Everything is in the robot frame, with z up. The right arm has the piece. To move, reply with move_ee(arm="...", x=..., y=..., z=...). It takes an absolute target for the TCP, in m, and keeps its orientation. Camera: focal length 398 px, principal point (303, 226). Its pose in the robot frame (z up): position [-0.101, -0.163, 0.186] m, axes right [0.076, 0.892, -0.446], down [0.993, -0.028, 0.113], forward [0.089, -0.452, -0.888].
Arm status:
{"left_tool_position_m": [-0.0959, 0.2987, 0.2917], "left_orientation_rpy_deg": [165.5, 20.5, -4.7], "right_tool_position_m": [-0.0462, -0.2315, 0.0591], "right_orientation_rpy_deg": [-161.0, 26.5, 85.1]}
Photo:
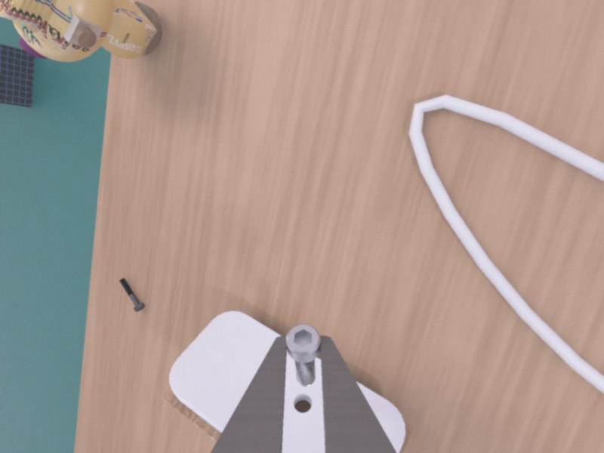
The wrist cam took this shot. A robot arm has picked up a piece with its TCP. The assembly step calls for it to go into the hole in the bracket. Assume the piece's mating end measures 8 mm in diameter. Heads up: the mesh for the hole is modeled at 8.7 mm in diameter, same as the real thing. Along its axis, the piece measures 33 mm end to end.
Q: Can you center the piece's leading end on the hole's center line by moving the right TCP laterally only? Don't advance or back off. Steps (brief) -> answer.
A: Now at [-0.0462, -0.2315, 0.0591]
Move by [0.0003, -0.0011, 0.0011]
x: -0.0462 + 0.0003 = -0.0459
y: -0.2315 - 0.0011 = -0.2326
z: 0.0591 + 0.0011 = 0.0602
Answer: move_ee(arm="right", x=-0.0459, y=-0.2326, z=0.0602)
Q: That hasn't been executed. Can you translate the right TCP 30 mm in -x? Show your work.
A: Now at [-0.0462, -0.2315, 0.0591]
Move by [-0.0300, 0.0000, 0.0000]
x: -0.0462 - 0.0300 = -0.0762
y: -0.2315 + 0.0000 = -0.2315
z: 0.0591 + 0.0000 = 0.0591
Answer: move_ee(arm="right", x=-0.0762, y=-0.2315, z=0.0591)
